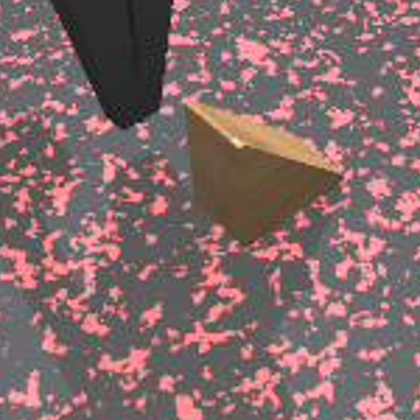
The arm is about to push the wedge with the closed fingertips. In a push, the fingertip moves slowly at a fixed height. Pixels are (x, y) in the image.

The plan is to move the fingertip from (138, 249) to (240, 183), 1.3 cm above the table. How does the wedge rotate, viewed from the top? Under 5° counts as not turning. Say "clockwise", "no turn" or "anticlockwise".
no turn
